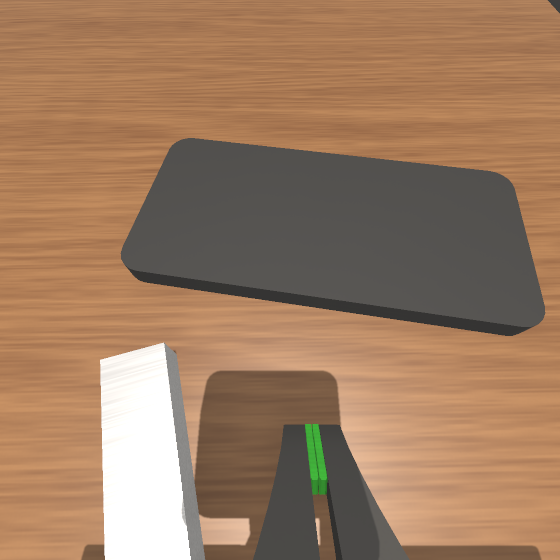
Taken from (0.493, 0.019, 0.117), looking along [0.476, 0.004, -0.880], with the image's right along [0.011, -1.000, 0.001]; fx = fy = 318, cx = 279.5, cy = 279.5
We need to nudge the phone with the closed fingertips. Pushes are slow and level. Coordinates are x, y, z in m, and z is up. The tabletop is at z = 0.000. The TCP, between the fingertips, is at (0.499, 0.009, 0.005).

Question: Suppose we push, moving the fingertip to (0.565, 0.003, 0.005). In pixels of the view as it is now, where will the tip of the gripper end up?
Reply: (320, 256)

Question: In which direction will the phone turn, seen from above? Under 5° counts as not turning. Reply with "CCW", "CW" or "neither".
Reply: neither
